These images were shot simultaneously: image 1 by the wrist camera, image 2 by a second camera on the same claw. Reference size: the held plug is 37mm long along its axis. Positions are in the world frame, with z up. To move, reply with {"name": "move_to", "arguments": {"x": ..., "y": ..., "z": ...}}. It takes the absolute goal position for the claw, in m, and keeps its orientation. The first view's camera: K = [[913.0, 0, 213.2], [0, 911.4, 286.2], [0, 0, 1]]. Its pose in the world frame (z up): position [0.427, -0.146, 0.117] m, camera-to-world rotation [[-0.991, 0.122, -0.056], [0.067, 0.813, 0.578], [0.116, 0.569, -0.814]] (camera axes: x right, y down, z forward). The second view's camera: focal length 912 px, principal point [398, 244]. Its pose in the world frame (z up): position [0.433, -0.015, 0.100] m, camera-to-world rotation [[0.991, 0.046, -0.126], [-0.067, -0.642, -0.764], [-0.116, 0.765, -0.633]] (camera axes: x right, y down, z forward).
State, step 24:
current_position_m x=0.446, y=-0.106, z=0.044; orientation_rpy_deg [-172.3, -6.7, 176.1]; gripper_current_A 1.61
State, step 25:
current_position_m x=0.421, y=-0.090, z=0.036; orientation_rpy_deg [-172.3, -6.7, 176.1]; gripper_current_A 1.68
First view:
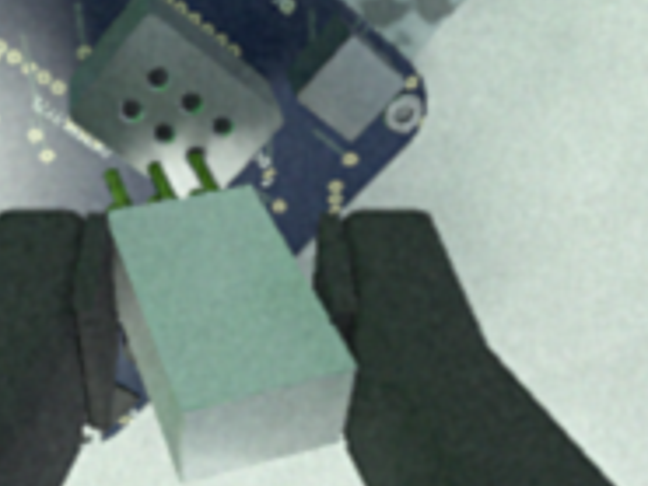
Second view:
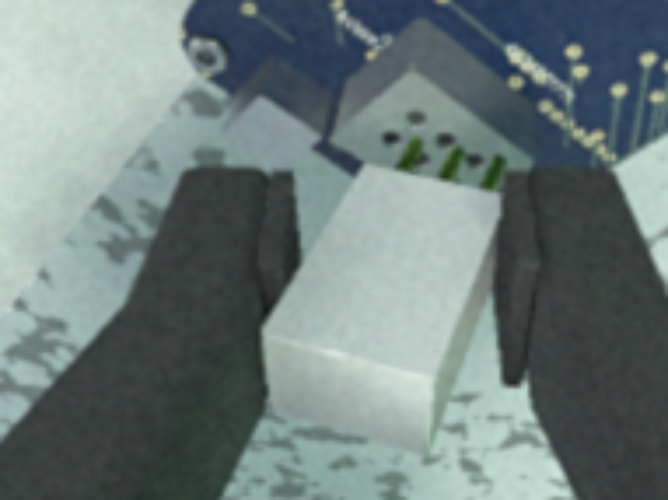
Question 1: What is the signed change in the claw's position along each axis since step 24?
x=-0.025, y=0.016, z=-0.008
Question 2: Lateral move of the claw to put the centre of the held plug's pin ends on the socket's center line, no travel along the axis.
{"name": "move_to", "arguments": {"x": 0.417, "y": -0.094, "z": 0.036}}
